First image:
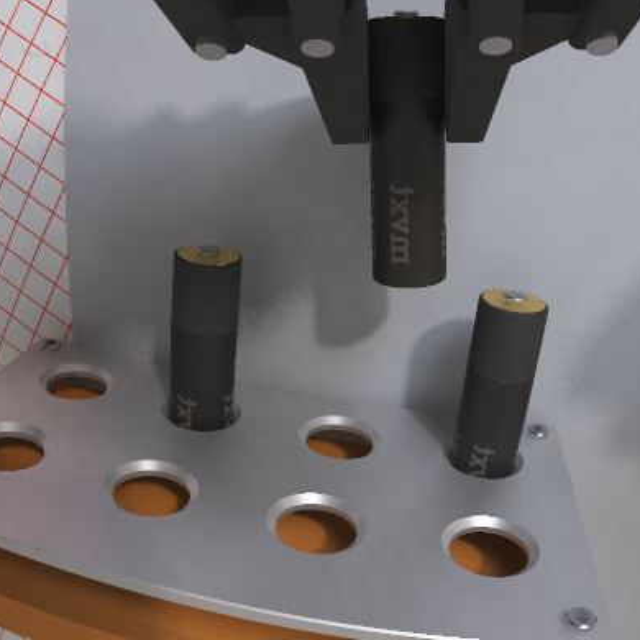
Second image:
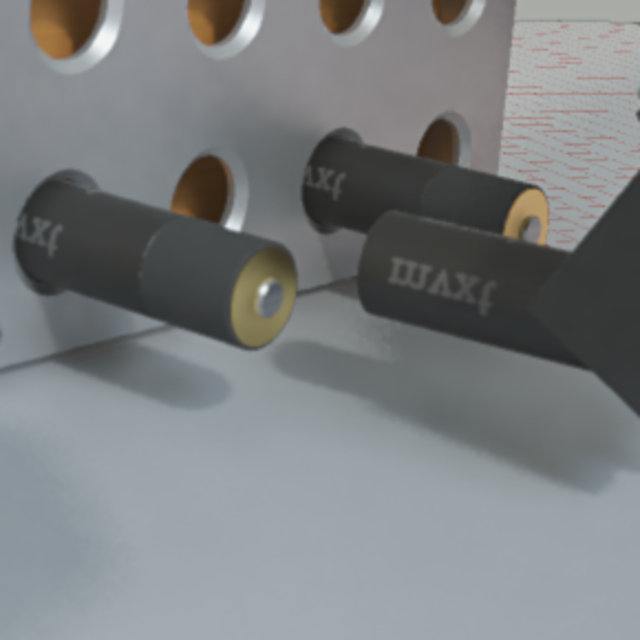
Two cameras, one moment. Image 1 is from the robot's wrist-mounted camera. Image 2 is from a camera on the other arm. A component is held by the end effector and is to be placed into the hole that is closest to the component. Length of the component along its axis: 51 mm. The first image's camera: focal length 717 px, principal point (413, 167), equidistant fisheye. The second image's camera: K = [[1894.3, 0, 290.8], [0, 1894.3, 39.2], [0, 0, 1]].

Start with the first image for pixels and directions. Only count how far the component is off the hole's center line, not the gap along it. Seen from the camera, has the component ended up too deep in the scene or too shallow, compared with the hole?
Too shallow
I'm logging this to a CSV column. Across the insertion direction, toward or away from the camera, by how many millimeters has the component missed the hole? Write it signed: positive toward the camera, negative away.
2.3
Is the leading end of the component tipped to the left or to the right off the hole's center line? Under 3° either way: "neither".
Right
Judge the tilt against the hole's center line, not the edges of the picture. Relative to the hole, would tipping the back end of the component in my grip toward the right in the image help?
Yes
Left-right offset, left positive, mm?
-9.9 mm
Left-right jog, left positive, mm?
9.9 mm
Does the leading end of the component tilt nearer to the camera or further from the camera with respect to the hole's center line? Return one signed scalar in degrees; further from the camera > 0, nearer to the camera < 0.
-1
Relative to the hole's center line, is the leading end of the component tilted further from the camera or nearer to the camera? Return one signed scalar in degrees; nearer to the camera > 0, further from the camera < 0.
+1
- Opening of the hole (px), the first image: (339, 436)
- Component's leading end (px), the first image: (409, 278)
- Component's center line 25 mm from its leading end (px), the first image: (407, 151)
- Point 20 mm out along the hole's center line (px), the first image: (349, 355)
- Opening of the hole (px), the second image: (209, 204)
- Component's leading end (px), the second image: (380, 262)
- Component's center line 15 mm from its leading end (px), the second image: (481, 286)
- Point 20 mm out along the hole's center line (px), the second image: (313, 233)
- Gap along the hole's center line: 39.2 mm
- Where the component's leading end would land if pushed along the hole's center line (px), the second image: (166, 200)
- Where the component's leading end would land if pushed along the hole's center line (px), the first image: (384, 447)
